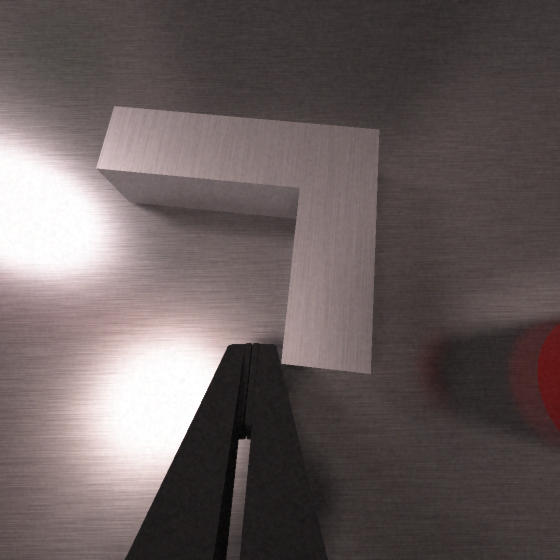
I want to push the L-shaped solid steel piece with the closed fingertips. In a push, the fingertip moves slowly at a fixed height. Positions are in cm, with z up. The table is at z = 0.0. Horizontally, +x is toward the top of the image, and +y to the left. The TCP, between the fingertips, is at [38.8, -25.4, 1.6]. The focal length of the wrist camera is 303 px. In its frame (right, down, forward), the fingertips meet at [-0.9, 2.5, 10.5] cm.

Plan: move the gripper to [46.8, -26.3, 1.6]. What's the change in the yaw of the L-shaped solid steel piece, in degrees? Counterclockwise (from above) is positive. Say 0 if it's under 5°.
0
